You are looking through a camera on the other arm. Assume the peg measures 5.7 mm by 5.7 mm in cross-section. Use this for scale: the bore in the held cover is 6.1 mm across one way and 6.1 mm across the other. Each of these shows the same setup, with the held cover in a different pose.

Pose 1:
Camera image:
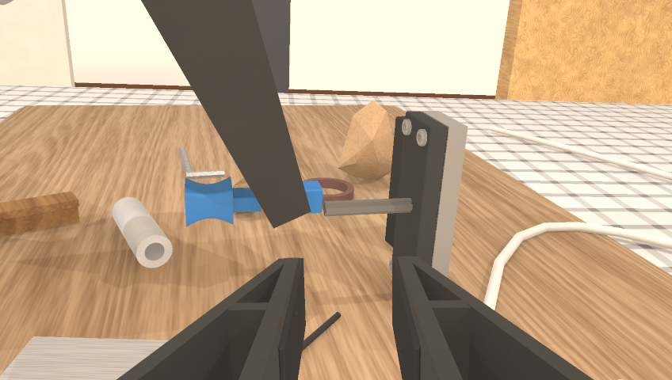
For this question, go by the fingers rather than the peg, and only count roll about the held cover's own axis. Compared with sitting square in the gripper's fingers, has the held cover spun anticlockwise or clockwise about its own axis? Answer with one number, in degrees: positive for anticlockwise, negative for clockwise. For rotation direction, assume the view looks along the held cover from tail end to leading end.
-7.8

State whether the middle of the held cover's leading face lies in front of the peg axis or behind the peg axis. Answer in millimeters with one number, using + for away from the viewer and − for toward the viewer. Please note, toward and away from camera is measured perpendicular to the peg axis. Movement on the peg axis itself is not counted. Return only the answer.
+1.6

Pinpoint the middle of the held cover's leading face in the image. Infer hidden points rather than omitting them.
[319, 196]

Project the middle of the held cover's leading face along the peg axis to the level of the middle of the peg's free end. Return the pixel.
[323, 196]

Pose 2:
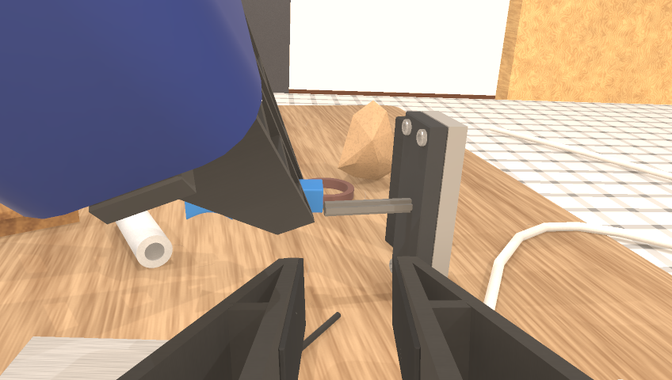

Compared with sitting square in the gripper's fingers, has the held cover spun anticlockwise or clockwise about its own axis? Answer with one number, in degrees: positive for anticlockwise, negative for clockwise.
+33.0

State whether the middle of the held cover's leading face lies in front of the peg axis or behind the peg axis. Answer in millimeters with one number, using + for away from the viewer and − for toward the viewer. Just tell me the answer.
-2.0

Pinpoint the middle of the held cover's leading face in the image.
[322, 195]

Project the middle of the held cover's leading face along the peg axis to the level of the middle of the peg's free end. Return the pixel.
[325, 195]

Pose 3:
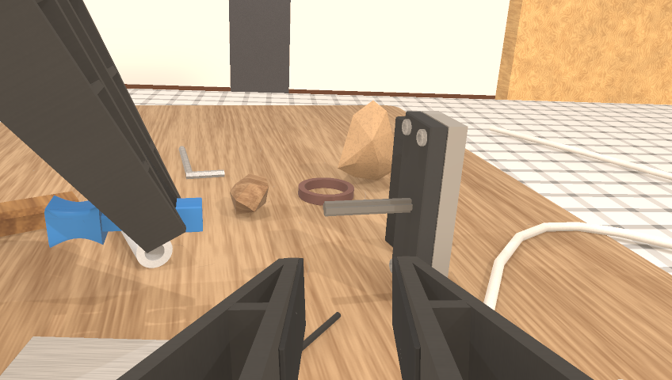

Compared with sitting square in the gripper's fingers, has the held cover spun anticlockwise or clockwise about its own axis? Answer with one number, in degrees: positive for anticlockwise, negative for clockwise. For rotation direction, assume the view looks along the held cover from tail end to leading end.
0.0

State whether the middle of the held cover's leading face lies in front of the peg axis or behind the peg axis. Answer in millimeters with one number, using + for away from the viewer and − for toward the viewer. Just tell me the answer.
0.0

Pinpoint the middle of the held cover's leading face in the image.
[202, 214]

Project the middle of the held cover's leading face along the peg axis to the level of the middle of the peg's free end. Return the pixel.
[324, 208]

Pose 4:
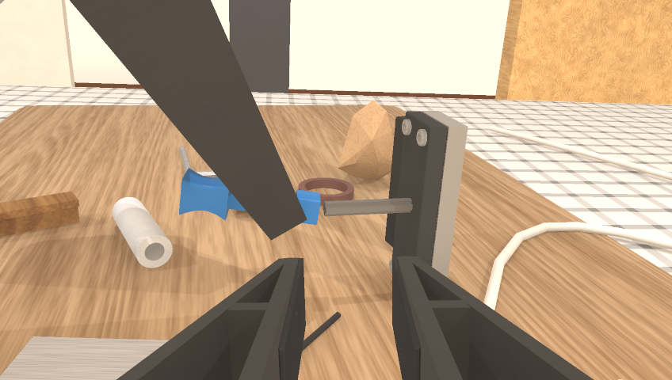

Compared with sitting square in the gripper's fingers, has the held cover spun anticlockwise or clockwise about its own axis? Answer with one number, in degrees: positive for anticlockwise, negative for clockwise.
-0.6

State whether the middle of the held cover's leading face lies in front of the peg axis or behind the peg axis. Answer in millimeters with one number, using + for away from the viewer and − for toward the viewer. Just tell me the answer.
-1.8

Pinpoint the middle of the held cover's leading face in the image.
[318, 208]

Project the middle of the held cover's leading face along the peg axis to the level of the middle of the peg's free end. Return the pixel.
[325, 208]

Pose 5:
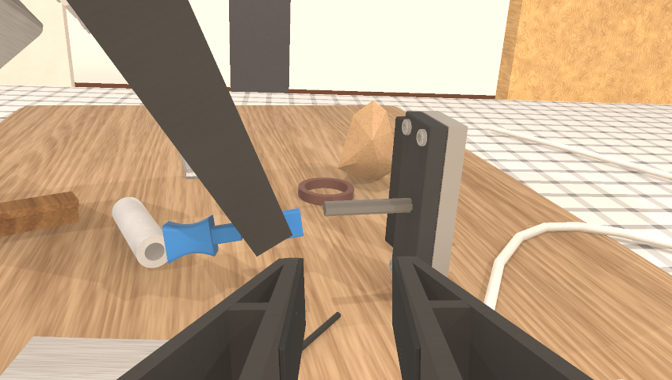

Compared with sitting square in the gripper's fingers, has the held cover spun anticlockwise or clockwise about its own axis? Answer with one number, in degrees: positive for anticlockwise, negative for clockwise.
+0.5

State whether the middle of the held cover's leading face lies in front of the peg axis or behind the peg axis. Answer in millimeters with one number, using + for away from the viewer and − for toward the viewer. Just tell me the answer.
+2.1

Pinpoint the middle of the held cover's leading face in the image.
[301, 221]

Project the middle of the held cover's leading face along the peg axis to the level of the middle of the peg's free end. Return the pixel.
[323, 220]

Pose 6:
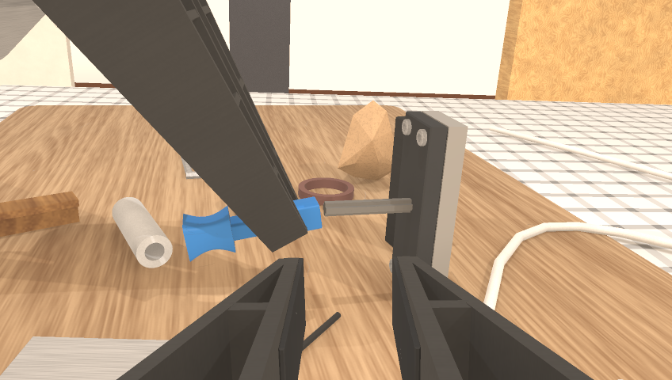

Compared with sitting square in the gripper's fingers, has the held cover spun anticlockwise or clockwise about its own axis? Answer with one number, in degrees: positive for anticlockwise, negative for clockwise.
-0.9

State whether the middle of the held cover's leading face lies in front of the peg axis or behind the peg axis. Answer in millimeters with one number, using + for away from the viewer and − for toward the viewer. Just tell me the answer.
+1.7

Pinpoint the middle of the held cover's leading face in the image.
[318, 212]

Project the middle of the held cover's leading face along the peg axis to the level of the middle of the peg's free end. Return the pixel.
[323, 211]

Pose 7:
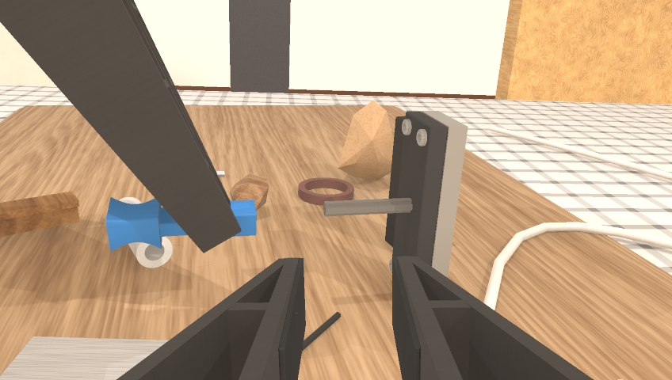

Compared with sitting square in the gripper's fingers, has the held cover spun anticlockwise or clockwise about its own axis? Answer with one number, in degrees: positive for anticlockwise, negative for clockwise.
-21.9

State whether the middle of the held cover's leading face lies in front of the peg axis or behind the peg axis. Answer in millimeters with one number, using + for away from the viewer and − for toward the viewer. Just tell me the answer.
-1.3

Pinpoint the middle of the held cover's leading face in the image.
[255, 217]

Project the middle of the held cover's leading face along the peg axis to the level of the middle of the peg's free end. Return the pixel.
[325, 214]

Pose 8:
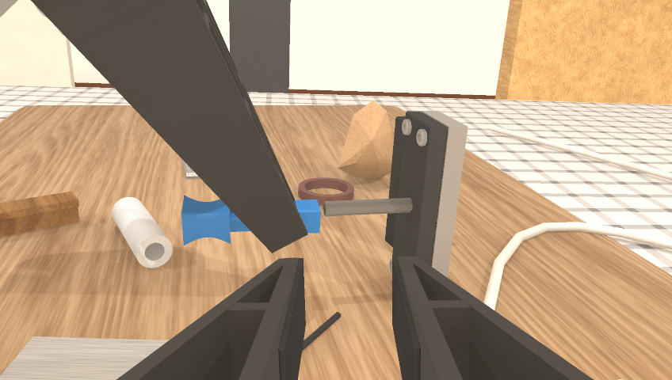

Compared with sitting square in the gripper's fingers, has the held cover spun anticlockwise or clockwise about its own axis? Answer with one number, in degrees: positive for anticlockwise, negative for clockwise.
0.0

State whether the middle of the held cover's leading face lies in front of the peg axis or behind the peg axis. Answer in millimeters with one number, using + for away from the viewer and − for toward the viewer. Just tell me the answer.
+1.1

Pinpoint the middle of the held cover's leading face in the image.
[318, 216]

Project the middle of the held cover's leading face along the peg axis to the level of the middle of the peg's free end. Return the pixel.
[324, 215]
